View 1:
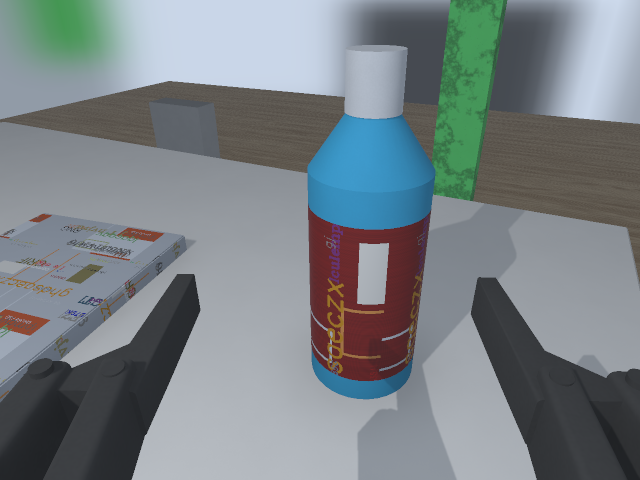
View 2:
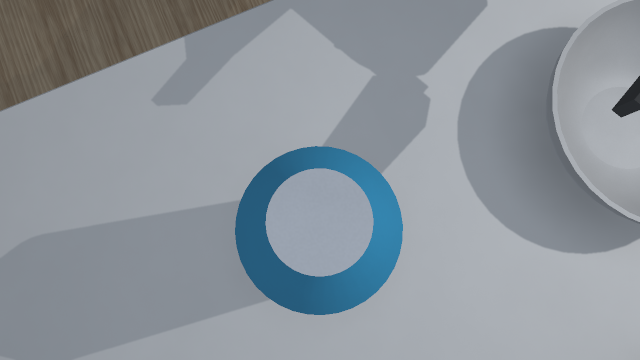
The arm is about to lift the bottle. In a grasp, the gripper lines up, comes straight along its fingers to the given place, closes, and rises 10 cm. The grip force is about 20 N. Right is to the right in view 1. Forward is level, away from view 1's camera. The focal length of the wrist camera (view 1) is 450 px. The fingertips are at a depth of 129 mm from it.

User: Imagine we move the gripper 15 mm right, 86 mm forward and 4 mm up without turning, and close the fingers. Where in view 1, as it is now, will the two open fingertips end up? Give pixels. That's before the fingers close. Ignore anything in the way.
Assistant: (274, 174) and (450, 174)

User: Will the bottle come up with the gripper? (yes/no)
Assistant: no

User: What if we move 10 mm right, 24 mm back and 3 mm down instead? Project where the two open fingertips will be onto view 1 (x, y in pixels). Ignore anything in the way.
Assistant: (217, 360) and (543, 366)

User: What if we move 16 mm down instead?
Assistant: (204, 335) and (465, 339)
